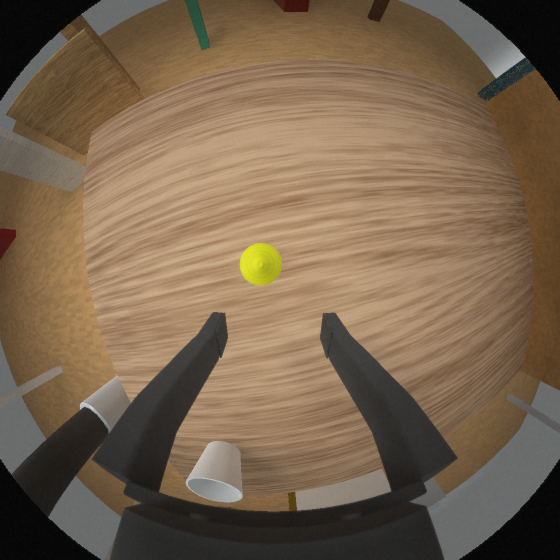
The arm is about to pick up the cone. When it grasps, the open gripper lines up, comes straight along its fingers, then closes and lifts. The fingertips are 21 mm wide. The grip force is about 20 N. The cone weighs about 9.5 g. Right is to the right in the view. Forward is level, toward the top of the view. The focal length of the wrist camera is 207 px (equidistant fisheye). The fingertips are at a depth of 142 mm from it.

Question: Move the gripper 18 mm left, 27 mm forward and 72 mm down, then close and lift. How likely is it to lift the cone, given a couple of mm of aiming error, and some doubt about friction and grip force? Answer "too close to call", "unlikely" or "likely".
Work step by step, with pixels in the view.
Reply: Open fingertips: [225, 279] and [289, 280]
Their height above the table: 7 mm
Way in: clear.
The fingers overlap it by 4 mm from their tips.
They meet a corner or a slope.
That's too steep for friction to hold.
Answer: unlikely
